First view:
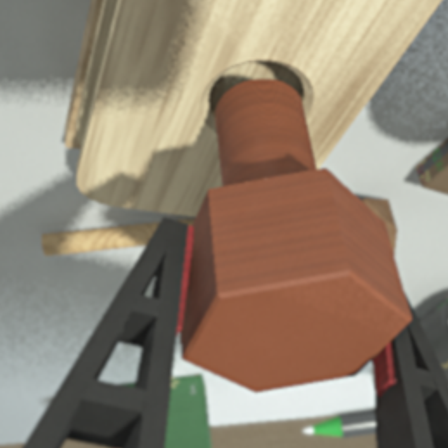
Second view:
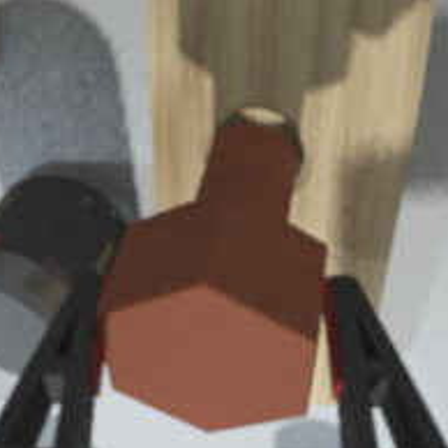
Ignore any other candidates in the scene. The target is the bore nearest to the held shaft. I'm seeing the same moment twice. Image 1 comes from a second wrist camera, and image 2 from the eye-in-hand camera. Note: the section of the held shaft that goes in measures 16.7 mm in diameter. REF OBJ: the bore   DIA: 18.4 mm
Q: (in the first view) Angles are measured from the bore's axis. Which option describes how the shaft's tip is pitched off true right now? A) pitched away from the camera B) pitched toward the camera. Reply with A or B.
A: A
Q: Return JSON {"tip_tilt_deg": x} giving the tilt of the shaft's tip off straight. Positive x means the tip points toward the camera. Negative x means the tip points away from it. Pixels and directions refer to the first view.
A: {"tip_tilt_deg": -7.7}
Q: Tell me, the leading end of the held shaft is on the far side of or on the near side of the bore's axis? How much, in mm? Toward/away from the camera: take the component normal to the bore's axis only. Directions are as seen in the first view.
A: 0.3 mm to the far side
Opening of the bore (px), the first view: [257, 104]
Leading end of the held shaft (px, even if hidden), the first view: [258, 111]
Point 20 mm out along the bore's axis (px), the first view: [271, 191]
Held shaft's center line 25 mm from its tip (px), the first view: [275, 212]
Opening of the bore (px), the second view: [256, 155]
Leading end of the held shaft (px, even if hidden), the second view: [253, 158]
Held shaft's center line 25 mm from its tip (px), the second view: [233, 246]
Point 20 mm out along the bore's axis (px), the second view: [234, 210]
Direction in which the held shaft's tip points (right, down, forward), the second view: [0.18, -0.75, 0.64]
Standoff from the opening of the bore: 1.6 mm
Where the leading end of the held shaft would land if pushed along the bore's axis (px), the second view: [255, 154]
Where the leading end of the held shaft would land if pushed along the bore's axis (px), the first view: [257, 105]
